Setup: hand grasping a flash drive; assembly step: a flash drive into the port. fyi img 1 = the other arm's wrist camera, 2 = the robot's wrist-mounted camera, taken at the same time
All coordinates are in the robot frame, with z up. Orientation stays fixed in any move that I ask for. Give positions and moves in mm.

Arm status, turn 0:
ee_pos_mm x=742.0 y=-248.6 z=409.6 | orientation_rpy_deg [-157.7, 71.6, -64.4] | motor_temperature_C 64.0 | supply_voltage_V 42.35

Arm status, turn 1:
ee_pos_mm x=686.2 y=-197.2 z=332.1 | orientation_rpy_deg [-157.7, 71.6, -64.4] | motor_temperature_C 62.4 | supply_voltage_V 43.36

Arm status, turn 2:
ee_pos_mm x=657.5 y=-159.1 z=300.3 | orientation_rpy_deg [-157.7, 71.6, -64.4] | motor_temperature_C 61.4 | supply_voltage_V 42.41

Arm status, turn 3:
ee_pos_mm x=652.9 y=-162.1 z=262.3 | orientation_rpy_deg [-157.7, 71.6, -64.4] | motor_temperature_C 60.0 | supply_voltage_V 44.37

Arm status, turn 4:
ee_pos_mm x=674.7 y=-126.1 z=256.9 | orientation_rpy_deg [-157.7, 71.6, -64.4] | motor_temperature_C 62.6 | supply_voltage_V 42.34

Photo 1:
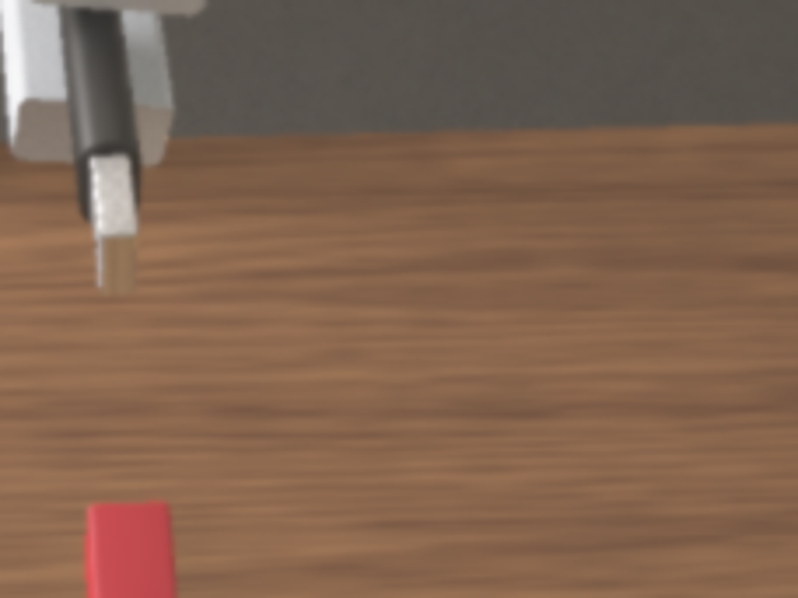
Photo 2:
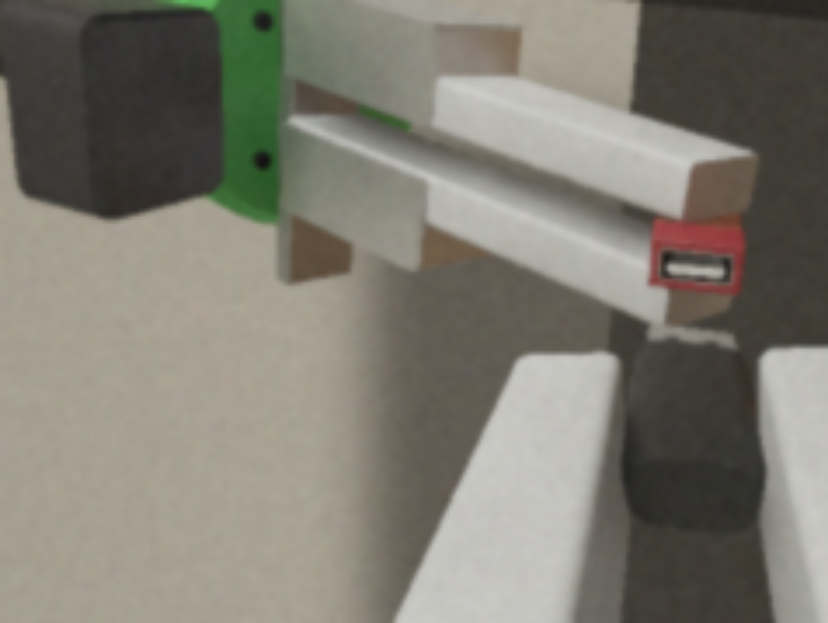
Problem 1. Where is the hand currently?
x=674.7 y=-126.1 z=256.9
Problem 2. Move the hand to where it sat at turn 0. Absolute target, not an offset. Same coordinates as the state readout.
x=742.0 y=-248.6 z=409.6
